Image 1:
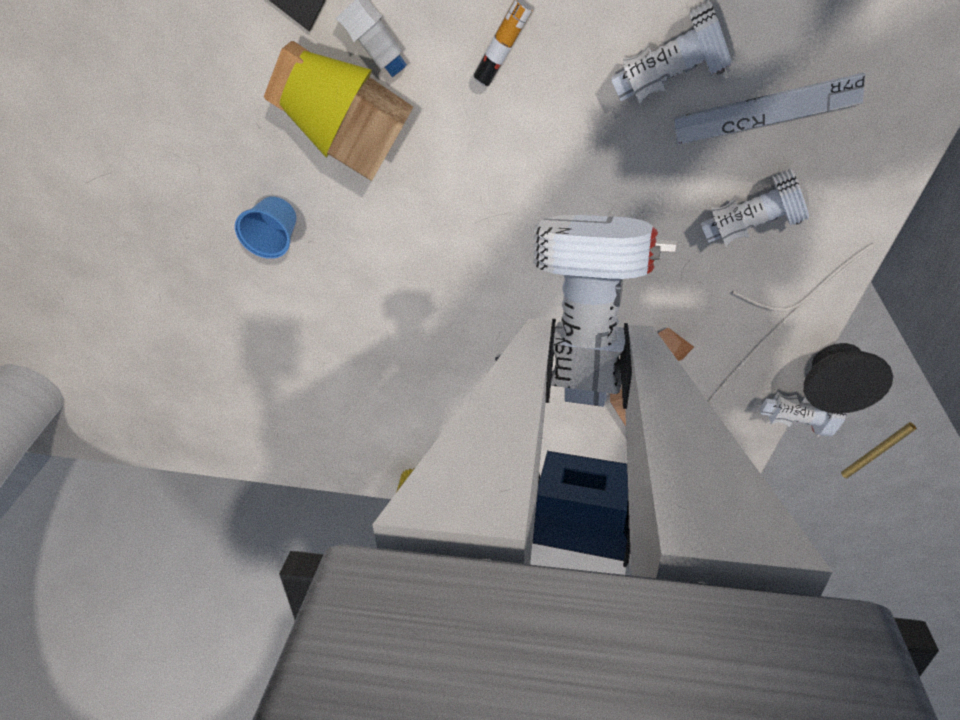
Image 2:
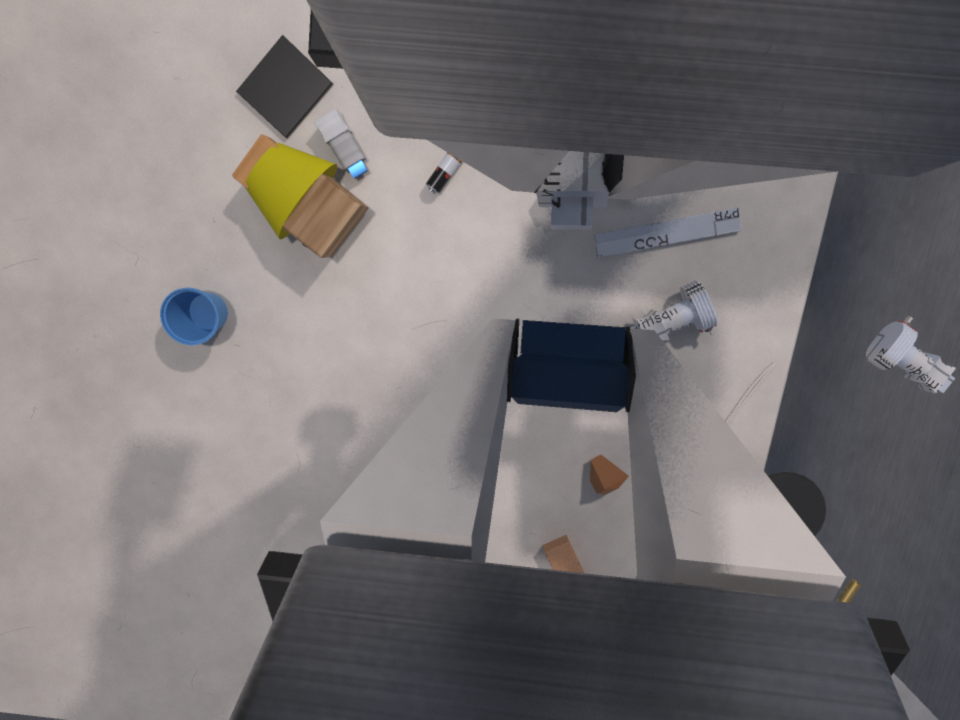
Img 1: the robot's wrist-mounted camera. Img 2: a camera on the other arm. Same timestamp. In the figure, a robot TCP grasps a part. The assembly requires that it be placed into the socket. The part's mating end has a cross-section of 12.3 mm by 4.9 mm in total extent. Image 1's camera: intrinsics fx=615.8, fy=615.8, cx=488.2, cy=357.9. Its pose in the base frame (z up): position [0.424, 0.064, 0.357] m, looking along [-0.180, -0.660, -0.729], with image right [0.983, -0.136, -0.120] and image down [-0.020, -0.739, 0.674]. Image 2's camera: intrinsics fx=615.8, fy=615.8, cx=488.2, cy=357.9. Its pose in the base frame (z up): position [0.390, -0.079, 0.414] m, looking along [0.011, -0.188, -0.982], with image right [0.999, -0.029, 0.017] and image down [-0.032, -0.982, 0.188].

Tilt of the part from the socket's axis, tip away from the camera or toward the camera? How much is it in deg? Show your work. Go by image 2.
Tip at (571, 227)
20 mm back along its center line: (573, 162)
If it were straight, that would be at (576, 160)
The difference has a component of 1.6 px away from the camera
At about 0.97 px/mm, that's 1.6 / 0.97 = 1.6 mm
Its tail end leans asin(1.6 / 20) = 5° that way, so its tip points toward the camera
So: 5° toward

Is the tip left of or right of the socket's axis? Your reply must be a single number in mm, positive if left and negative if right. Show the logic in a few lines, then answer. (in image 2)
Tip at (571, 227), socket at (572, 324)
Gap along the axis ≈ 29.5 mm
Pushed straight in, it lands at (563, 324)
Its miss has a component of 8.7 px left
Scale that way ≈ 3.34 px/mm
Offset = 8.7 / 3.34 = 2.6 mm
So: 2.6

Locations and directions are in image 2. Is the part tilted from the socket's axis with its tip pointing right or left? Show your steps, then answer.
Tip at (571, 227)
20 mm back along its center line: (573, 162)
If it were straight, that would be at (576, 160)
The difference has a component of 2.8 px left
At about 3.32 px/mm, that's 2.8 / 3.32 = 0.8 mm
Its tail end leans asin(0.8 / 20) = 2° that way, so its tip points right
So: Right

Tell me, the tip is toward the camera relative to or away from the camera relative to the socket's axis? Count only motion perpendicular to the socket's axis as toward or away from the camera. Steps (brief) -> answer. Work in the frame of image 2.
Image 2: tip at (571, 227), socket at (572, 324)
Image 1: tip at (585, 400), socket at (584, 478)
Let g be the gap along the axis, d the offset away from image 2's camera, and s the offset to the right in image 2
s ≈ -2.6 mm
In image 2 it looks 29.3 mm out along the axis: 1.0 g - 0.03 d = 29.3
In image 1 it looks 23.7 mm out along the axis: 0.72 g + 0.7 d - 0.05 s = 23.7
Solving: g = 29.4 mm, d = 3.4 mm
So: Away

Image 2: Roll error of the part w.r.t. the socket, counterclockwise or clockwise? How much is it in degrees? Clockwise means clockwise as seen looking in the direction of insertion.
2° clockwise

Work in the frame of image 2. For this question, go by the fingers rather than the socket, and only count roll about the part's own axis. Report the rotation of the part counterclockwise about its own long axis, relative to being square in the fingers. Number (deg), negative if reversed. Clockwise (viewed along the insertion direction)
-9
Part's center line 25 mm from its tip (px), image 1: (589, 327)
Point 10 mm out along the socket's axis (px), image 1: (587, 456)
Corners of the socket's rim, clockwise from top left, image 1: (565, 468), (607, 475), (605, 489), (562, 482)
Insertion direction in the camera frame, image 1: [0.01, 0.83, 0.56]
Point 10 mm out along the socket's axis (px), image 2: (575, 291)
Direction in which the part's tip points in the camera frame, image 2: [-0.04, 1.00, -0.05]
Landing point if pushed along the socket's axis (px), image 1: (578, 469)
